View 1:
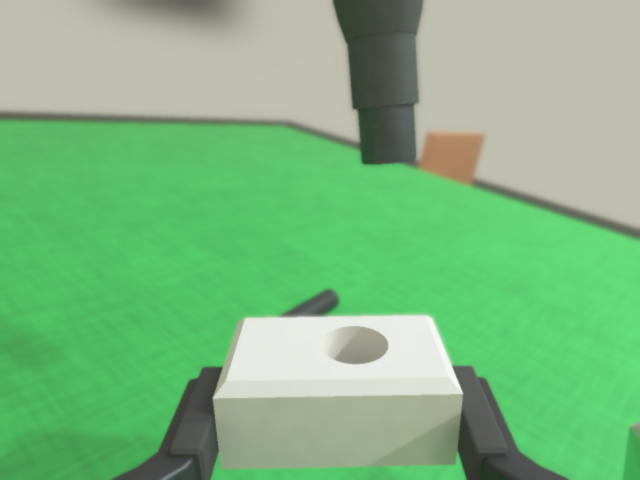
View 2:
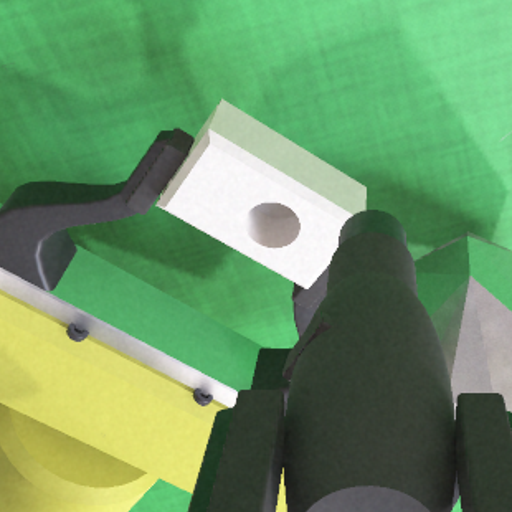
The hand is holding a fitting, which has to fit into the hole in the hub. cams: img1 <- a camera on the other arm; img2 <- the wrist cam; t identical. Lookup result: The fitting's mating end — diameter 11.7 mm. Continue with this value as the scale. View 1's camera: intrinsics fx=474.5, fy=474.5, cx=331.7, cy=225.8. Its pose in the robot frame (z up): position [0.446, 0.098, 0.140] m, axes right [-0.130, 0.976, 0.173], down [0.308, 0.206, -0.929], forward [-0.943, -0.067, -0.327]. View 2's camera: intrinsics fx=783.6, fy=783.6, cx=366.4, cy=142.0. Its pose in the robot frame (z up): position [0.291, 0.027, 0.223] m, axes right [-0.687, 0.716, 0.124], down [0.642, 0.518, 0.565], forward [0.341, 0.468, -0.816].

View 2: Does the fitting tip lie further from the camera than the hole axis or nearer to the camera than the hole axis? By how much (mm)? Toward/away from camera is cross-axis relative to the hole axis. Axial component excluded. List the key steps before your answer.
View 2: leading end at (372, 239), hole at (272, 225)
View 1: leading end at (389, 161), hole at (354, 343)
Let g be the gap along the axis, d the offset away from view 2's camera, and s the offset to the right in view 2
s ≈ 19.3 mm
In view 2 it looks -1.4 mm out along the axis: 0.58 g + 0.81 d - 0.08 s = -1.4
In view 1 it looks 37.1 mm out along the axis: 0.84 g - 0.47 d + 0.28 s = 37.1
Solving: g = 27.0 mm, d = -19.2 mm
Answer: nearer, 19.2 mm
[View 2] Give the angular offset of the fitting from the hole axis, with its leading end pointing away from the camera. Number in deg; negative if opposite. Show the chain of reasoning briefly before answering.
Leading end at (372, 239)
50 mm back along its center line: (369, 439)
If it were straight, that would be at (364, 489)
The difference has a component of 46.1 px nearer to the camera
At about 5.99 px/mm, that's 46.1 / 5.99 = 7.7 mm
Its back end leans asin(7.7 / 50) = 9° that way, so its leading end points further from the camera
Answer: 9
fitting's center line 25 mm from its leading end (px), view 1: (380, 35)
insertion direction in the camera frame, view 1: [0.01, 0.94, 0.33]
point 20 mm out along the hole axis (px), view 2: (258, 285)
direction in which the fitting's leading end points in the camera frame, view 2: [0.01, -0.34, 0.94]
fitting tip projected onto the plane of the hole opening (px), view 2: (375, 161)
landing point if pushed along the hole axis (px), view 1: (385, 279)
